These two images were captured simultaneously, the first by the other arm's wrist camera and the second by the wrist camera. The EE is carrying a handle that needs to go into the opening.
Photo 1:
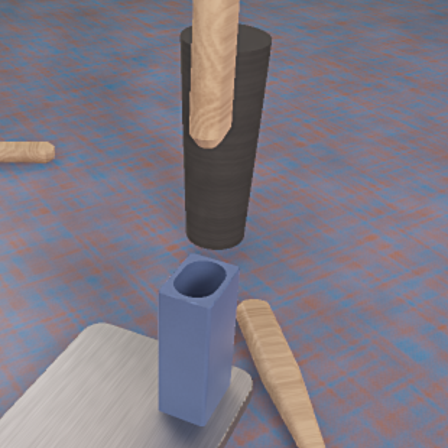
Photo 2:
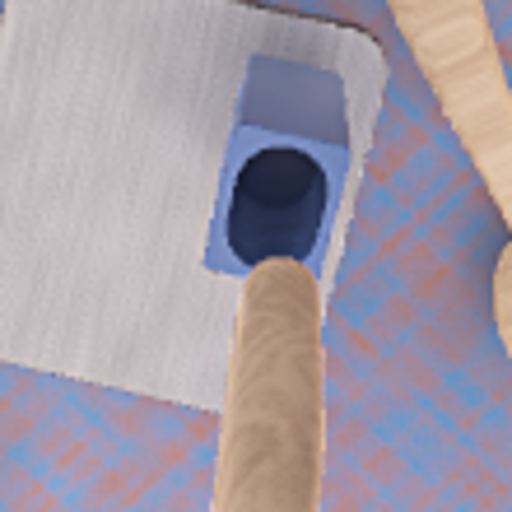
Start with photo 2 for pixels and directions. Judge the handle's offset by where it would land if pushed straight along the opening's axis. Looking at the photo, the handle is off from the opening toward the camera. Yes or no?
Yes
